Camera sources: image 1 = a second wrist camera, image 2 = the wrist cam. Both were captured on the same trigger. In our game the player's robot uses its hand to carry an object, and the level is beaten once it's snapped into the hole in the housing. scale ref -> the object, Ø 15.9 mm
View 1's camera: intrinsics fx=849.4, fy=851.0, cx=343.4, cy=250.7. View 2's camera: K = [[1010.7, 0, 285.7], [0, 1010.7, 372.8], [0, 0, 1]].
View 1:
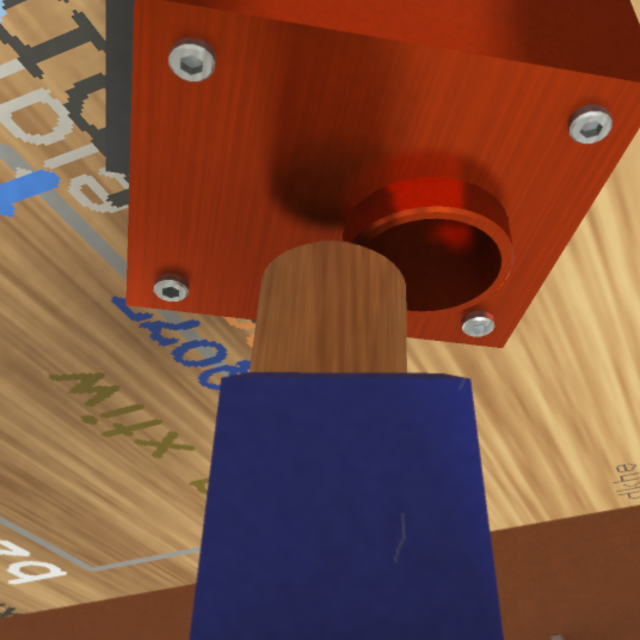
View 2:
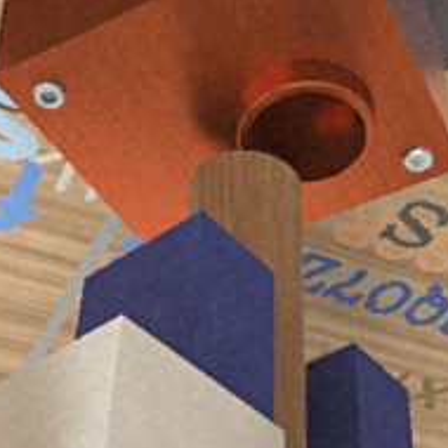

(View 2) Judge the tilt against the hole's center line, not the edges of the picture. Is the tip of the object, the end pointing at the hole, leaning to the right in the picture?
Yes

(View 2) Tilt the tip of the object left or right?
Left

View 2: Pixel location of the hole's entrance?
(307, 139)

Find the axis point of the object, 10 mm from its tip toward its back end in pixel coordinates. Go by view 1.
(329, 353)

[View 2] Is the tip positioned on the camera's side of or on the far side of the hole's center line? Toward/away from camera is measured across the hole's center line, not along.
Far side

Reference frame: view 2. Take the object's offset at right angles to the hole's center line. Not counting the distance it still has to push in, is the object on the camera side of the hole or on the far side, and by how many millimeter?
On the far side, 5.8 mm.

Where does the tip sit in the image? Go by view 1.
(334, 277)

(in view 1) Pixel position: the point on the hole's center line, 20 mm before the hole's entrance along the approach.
(444, 427)

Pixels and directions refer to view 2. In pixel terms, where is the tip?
(245, 182)

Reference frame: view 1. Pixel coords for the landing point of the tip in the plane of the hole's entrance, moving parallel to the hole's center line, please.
(334, 266)

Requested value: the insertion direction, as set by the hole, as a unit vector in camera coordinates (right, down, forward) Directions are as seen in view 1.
[-0.01, -0.76, 0.65]

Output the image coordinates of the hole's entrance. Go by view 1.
(428, 268)

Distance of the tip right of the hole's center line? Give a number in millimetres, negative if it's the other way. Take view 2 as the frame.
-8.9

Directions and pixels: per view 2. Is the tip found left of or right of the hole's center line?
Left

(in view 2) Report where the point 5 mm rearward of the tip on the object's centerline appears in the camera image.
(244, 209)

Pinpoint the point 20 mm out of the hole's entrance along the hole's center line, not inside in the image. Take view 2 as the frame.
(316, 250)

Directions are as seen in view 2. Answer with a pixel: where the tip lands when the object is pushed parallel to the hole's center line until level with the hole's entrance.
(245, 174)

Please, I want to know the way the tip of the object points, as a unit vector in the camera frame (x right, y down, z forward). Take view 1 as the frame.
[0.04, -0.75, 0.66]
